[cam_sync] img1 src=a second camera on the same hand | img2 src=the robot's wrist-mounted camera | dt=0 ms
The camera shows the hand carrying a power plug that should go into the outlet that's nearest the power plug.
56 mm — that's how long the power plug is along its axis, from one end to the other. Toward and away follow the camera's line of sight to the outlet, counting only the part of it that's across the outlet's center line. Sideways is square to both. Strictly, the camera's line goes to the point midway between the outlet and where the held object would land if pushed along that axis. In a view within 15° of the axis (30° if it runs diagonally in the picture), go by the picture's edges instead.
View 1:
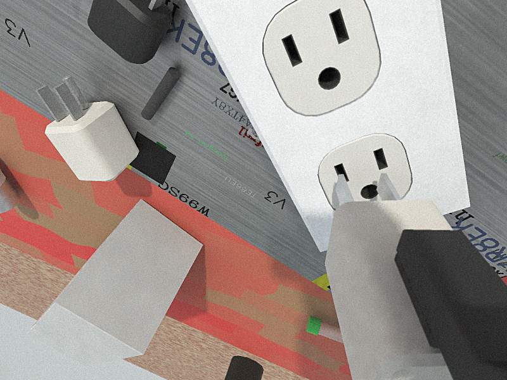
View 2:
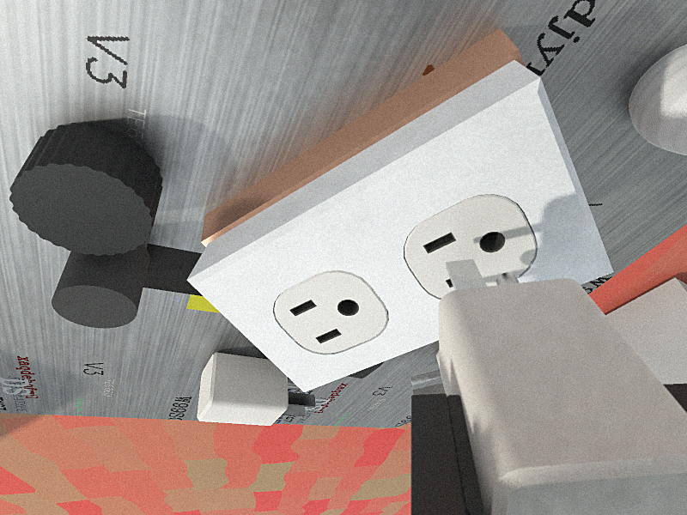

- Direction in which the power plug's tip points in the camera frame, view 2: [0.00, -0.52, 0.86]
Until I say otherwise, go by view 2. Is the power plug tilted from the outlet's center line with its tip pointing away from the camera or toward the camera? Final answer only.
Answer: Away
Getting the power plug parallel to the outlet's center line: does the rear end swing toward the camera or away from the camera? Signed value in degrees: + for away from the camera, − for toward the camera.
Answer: 2
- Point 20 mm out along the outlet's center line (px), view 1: x=383, y=217
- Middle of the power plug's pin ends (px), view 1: x=356, y=194
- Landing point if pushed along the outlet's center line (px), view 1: x=352, y=182
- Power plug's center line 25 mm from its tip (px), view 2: x=516, y=356
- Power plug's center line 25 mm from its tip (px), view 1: x=383, y=257
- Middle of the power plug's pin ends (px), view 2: x=480, y=282
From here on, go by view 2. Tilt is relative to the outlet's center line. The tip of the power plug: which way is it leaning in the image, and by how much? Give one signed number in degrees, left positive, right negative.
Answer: 4°
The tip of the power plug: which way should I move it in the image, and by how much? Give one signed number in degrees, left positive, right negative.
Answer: -4°
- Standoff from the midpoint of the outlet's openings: 0.0070 m
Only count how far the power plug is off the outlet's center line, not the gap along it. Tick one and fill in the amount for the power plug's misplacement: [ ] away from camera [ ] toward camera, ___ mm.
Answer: Away from camera, 4.3 mm
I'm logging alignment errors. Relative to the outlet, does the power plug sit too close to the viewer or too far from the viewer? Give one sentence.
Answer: It sits too far from the viewer.
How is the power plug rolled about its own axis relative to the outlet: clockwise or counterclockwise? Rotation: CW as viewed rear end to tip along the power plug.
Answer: Clockwise
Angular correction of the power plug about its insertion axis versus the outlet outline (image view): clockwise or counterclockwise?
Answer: counterclockwise
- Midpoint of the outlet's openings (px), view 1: x=365, y=178
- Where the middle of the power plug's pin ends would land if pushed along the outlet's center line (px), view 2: x=474, y=265
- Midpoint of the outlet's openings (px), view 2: x=469, y=252
